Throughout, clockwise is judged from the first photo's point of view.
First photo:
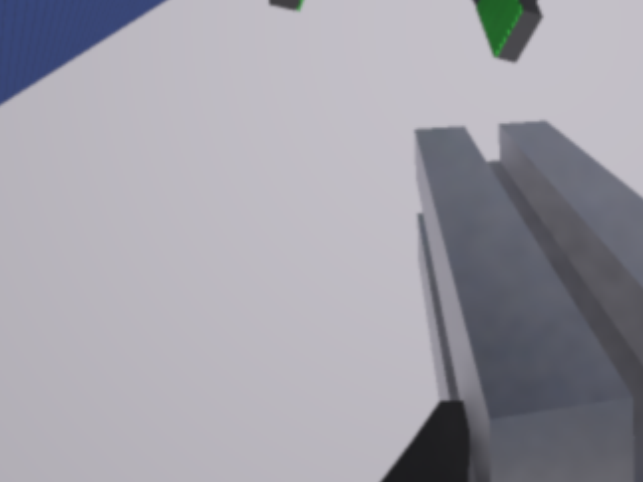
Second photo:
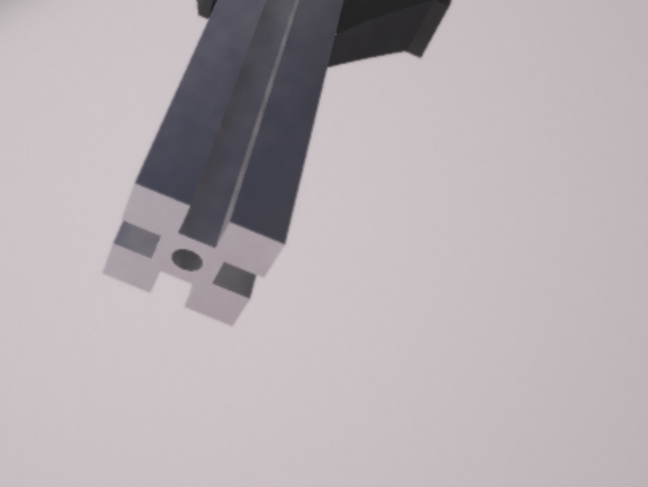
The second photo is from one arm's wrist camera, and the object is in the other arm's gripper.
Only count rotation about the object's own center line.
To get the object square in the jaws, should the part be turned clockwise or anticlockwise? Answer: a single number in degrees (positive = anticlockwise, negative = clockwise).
-4

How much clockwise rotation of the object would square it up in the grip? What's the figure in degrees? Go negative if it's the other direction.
4

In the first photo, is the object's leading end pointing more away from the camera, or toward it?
away
